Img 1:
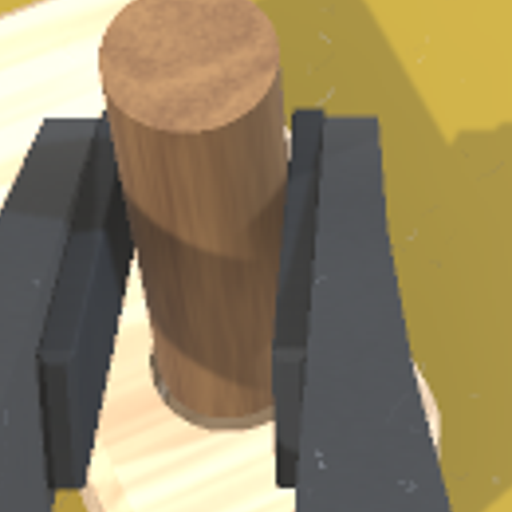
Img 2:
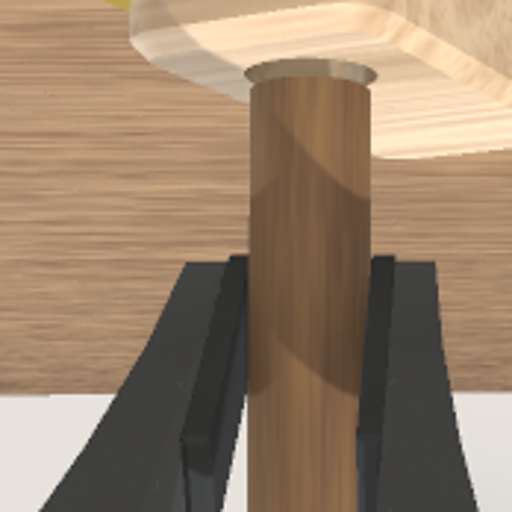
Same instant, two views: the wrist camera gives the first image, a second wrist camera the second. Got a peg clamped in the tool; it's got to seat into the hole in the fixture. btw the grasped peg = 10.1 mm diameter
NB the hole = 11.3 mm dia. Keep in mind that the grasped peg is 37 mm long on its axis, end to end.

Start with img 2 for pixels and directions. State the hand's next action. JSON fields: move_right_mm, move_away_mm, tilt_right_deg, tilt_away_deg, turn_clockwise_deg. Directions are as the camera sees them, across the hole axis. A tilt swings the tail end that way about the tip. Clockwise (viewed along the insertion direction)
{"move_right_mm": 0.0, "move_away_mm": 0.2, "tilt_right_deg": 0, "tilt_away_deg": 0, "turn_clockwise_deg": 0}
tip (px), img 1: (230, 351)
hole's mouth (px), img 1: (231, 358)
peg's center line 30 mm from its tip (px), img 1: (197, 119)
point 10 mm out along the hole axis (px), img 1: (221, 290)
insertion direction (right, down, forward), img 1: [-0.01, 0.52, 0.85]
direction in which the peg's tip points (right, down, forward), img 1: [-0.01, 0.52, 0.85]
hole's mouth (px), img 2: (311, 75)
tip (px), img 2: (310, 91)
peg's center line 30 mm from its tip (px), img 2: (309, 448)
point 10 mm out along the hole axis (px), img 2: (310, 192)
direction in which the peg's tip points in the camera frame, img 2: [-0.01, -0.99, 0.14]
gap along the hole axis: 1.4 mm
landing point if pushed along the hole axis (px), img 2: (310, 75)
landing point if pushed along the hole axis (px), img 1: (231, 361)
